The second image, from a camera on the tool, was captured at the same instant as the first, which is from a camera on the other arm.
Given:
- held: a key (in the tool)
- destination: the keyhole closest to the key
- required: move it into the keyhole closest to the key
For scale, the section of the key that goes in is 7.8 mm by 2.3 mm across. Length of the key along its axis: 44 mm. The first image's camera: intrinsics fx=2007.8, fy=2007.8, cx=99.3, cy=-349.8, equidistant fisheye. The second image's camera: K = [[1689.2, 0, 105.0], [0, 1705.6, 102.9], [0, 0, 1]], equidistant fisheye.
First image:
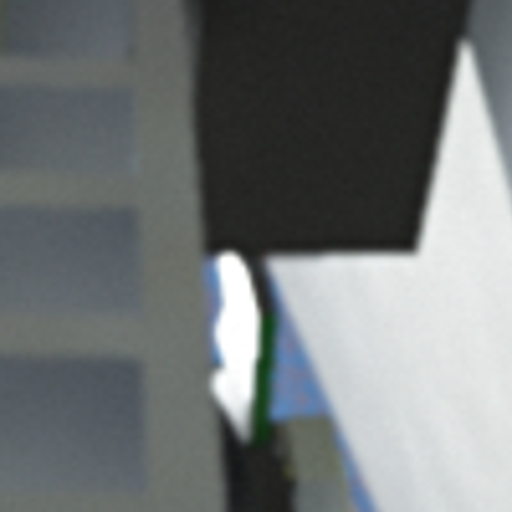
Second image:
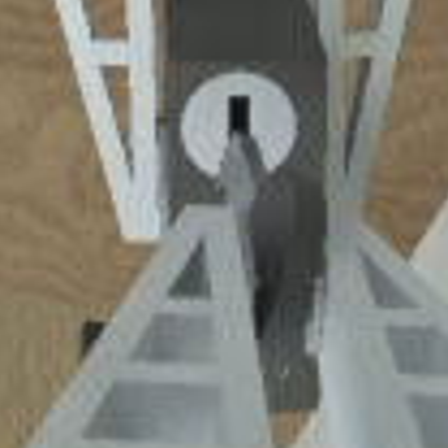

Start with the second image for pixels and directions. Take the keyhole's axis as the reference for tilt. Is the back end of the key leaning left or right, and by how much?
Right, 3°
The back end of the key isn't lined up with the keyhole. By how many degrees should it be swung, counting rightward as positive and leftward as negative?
-3°
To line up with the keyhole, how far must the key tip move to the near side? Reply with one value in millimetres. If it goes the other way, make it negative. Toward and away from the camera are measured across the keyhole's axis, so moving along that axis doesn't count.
-0.4
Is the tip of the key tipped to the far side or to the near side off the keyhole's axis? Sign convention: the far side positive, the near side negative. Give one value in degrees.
-1
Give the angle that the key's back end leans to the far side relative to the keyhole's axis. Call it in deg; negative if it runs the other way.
1
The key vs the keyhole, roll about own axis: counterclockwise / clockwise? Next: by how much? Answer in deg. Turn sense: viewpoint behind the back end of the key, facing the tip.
19 deg clockwise
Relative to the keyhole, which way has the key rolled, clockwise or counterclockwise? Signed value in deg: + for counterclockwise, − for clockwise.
-19
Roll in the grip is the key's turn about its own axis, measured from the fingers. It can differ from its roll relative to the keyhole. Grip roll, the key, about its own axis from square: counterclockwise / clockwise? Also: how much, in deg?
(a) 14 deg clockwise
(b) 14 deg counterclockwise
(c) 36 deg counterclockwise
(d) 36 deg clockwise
a
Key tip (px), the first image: [250, 261]
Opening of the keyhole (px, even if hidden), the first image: [276, 181]
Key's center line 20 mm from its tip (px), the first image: [243, 397]
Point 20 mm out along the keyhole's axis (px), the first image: [255, 330]
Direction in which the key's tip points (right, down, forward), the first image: [-0.02, -0.84, -0.55]
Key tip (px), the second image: [232, 156]
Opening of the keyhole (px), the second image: [238, 127]
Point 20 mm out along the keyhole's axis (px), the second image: [249, 190]
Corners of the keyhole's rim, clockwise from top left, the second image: [228, 95], [249, 95], [248, 158], [228, 158]
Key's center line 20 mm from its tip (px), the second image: [252, 226]
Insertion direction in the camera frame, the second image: [0.02, -0.33, 0.94]
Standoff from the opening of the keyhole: 10.0 mm
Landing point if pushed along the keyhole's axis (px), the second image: [228, 126]
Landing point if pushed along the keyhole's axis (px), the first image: [260, 183]
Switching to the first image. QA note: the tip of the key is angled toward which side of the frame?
Left
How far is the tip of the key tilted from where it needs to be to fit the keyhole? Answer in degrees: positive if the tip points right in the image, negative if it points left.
-3°
